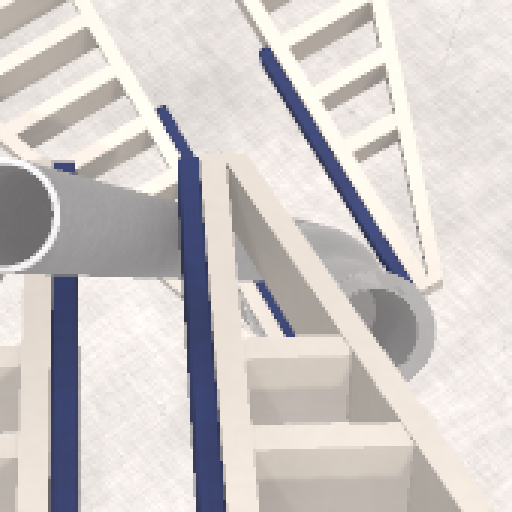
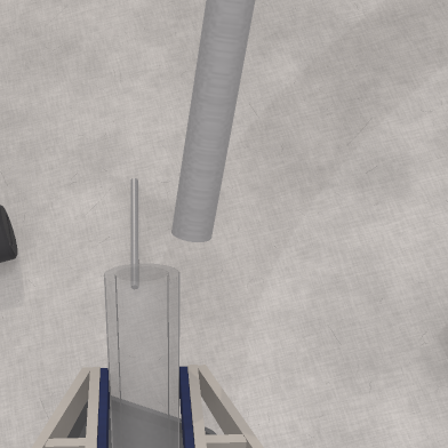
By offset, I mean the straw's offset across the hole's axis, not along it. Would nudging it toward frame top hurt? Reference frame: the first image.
Yes
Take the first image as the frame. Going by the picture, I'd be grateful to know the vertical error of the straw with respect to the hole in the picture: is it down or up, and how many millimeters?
Up, 7.8 mm
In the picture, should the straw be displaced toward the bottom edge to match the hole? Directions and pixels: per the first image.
Yes
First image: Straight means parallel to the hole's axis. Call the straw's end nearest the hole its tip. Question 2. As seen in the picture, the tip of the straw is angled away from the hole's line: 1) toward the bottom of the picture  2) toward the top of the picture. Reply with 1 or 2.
1
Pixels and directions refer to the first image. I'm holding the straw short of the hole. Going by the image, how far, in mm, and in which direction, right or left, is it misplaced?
12.0 mm, left
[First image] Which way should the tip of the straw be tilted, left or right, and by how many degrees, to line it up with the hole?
Left, 11 degrees
